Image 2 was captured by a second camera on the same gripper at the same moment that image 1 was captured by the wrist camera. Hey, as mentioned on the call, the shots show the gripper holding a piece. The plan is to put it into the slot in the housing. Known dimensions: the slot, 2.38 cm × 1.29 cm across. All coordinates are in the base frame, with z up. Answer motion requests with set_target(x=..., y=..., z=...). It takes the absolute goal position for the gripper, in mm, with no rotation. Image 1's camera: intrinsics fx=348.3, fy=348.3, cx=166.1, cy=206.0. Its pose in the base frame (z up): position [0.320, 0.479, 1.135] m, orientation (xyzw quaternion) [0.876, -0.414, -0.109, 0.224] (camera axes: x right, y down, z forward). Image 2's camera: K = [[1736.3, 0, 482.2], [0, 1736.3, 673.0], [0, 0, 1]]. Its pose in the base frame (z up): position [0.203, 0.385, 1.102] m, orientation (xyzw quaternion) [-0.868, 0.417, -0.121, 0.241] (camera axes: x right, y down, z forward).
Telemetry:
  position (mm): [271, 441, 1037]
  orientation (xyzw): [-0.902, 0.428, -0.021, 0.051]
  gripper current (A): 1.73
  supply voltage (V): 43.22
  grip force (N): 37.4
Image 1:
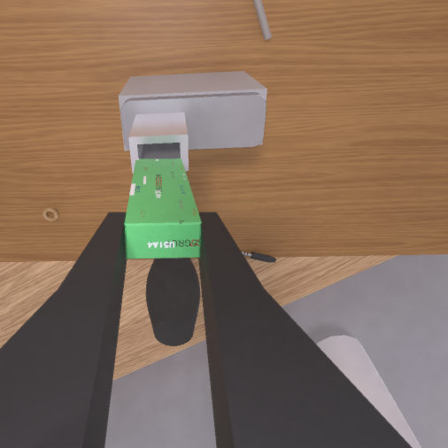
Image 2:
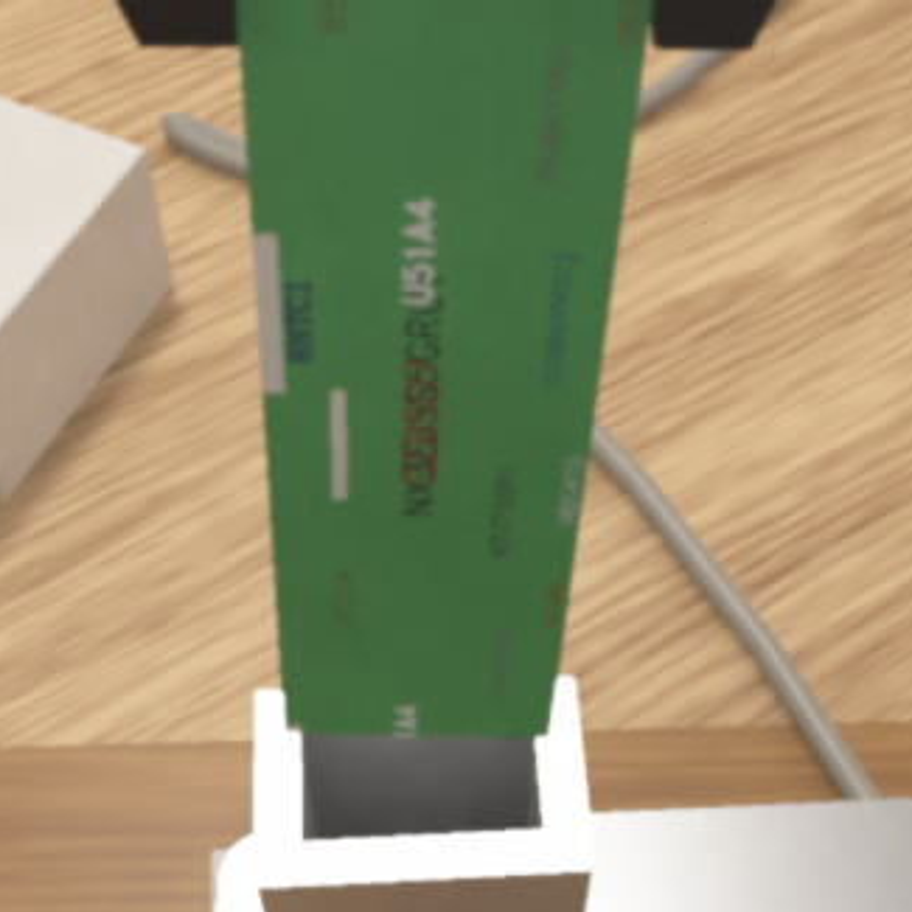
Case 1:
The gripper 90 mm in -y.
set_target(x=271, y=351, z=1037)

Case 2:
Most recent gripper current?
1.73 A
